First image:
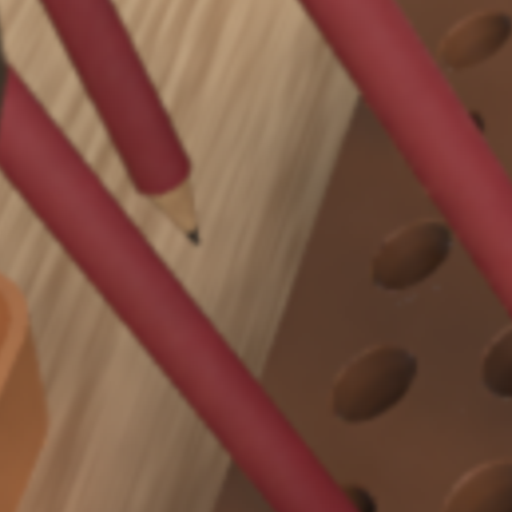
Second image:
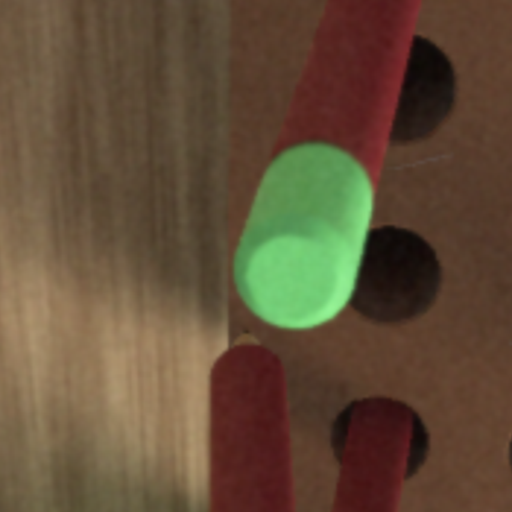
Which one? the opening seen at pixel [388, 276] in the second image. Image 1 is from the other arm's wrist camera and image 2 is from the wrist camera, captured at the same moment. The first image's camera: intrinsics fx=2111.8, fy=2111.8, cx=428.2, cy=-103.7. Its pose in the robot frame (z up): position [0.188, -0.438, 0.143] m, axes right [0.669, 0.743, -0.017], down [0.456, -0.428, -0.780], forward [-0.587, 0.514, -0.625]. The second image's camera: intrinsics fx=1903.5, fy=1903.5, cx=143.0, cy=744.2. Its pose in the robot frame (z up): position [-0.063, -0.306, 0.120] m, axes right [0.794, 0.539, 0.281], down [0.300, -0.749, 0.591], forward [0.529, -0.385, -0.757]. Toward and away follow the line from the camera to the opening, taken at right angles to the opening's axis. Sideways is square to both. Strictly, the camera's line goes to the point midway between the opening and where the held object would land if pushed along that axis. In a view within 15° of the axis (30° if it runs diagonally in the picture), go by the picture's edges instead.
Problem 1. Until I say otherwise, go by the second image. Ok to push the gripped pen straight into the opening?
No. Swing the gripped pen's back end 9 degrees left and 4 degrees away from the camera, pivoting on its leading end. Move the gripped pen 13.3 mm right. Then push it straight in.
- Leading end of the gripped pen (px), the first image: (197, 243)
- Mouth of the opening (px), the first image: (372, 381)
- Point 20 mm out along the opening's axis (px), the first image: (293, 274)
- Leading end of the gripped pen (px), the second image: (245, 332)
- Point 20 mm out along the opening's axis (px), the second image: (371, 356)
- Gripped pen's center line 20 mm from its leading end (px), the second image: (249, 418)
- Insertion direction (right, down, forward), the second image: [0.19, -0.61, 0.77]
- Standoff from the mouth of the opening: 24.5 mm
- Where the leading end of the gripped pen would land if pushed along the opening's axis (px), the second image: (277, 236)
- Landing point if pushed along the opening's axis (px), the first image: (295, 371)
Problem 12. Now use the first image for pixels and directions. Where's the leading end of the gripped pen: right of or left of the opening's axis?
Left
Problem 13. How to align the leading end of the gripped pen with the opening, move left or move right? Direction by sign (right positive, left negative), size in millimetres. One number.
+6.9
